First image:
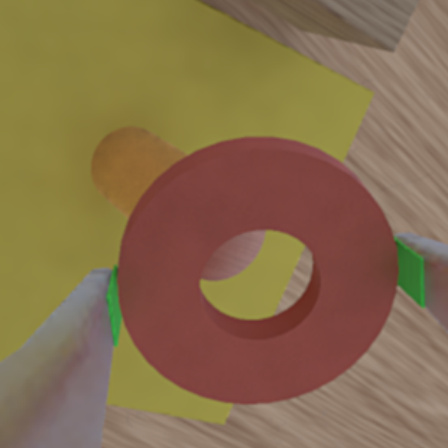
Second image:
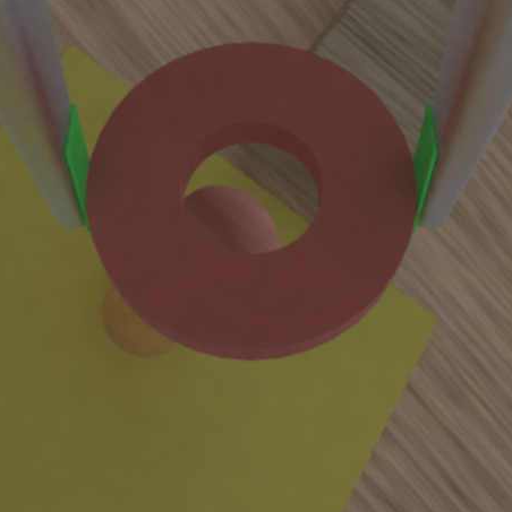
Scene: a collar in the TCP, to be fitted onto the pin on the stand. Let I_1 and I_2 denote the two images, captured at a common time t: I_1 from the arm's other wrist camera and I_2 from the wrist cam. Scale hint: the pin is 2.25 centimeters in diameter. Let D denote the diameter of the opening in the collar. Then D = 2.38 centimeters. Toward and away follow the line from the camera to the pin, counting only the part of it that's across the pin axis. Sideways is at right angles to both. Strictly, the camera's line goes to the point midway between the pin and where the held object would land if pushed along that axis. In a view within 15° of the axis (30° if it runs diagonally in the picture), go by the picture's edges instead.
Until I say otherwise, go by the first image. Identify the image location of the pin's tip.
(221, 234)
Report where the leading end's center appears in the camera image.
(255, 268)
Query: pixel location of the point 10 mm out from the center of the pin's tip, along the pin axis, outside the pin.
(241, 249)
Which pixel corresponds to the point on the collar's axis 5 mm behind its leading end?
(258, 278)
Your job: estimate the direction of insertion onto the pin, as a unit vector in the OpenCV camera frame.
[-0.47, -0.39, 0.79]
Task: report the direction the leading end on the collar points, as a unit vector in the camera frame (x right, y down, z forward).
[-0.13, -0.46, 0.88]
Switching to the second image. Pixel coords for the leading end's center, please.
(251, 204)
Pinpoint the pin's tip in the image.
(225, 239)
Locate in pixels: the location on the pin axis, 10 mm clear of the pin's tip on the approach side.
(242, 223)
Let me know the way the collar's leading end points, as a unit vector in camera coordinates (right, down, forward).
[0.00, 0.37, 0.93]
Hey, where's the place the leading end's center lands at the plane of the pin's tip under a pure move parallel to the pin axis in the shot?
(215, 238)
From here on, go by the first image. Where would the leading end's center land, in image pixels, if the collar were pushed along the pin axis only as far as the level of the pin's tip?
(213, 236)
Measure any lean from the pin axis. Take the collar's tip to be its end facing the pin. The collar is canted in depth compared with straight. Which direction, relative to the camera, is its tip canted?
Away from the camera
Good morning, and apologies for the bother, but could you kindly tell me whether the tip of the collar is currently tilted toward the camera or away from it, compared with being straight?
Away
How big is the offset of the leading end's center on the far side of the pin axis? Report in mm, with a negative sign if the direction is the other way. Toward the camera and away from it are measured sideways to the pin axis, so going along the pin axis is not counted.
-1
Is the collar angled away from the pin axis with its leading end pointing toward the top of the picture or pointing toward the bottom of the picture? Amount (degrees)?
up, 15°
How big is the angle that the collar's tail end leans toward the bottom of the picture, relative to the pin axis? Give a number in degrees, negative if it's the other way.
15
